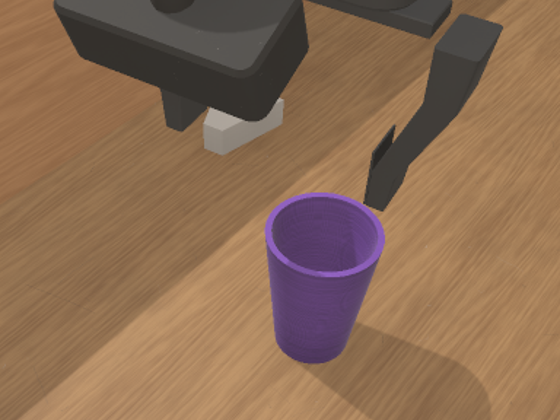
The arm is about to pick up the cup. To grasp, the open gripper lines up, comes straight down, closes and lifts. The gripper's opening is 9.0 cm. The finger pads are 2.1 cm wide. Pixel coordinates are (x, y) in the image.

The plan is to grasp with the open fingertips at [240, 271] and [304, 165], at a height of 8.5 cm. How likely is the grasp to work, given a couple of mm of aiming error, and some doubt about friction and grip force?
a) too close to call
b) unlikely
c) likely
b
